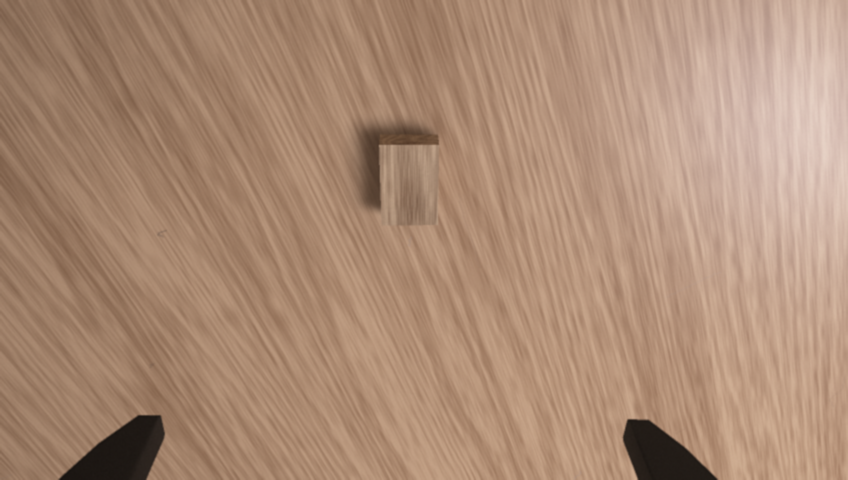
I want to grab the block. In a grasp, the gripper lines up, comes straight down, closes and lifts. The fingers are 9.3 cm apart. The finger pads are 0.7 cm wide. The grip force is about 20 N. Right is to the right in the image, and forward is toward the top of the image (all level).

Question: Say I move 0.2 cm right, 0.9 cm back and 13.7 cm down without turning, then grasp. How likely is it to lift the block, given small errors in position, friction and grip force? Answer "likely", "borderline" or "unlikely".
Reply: likely

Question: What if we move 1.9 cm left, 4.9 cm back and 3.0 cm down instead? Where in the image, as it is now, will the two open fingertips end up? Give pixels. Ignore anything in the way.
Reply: (165, 475) and (501, 477)

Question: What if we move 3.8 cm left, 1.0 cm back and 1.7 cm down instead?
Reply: (24, 404) and (433, 407)

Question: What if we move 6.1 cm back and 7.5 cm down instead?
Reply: (268, 394) and (536, 397)

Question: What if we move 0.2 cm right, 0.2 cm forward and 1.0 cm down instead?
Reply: (187, 384) and (622, 388)

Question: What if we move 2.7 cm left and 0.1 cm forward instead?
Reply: (26, 422) and (495, 426)

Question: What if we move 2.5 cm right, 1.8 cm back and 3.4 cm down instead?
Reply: (315, 378) and (670, 381)
